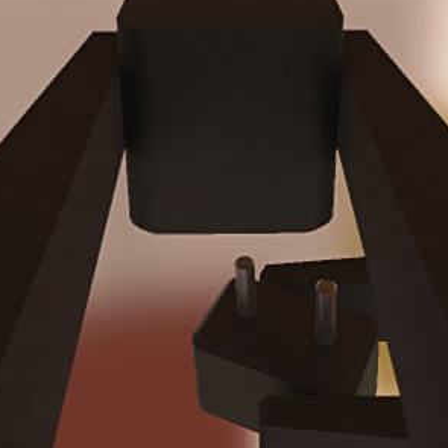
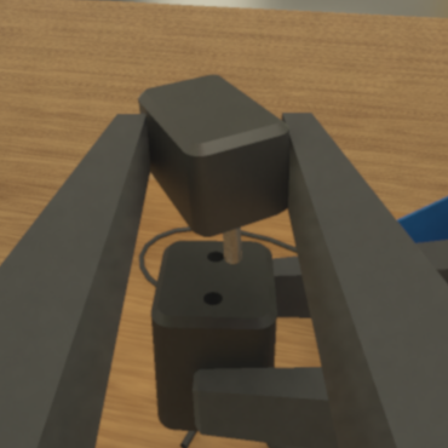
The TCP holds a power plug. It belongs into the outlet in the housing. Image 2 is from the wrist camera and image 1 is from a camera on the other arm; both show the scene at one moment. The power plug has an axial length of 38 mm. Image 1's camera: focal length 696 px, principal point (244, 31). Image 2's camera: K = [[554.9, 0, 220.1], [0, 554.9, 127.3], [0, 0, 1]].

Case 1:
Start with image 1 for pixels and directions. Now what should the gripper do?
Swing the power plug's rear end 2 degrees left and 3 degrees towards the camera, pivoting on its tip. Roll it 27 degrees clockwise, as seen from its rear end. Shift the power plug 10.7 mm left and 0.9 mm away from the camera. Then guide it straight in.
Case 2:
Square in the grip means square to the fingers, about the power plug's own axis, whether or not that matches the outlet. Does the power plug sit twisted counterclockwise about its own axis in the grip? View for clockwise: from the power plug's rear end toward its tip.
yes
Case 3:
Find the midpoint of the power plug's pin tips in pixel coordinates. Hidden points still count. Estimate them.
(284, 272)
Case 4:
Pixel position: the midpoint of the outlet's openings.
(234, 186)
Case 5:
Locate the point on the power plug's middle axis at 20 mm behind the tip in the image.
(286, 341)
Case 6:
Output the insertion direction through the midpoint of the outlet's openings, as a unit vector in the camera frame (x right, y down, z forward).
[0.00, -0.94, -0.35]
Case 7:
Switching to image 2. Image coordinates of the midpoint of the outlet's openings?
(214, 276)
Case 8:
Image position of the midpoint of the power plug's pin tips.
(217, 238)
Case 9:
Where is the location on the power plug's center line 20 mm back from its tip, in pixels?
(212, 172)
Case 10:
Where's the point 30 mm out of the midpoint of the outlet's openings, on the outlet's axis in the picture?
(213, 187)
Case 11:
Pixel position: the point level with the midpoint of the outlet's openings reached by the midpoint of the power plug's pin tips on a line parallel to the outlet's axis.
(217, 301)
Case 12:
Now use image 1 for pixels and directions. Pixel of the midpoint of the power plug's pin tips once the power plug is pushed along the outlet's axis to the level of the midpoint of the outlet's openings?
(286, 190)
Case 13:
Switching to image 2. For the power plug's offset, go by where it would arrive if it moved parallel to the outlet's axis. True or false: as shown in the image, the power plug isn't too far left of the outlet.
True
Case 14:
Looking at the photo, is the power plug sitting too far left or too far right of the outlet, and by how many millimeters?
Too far right, 0.9 mm
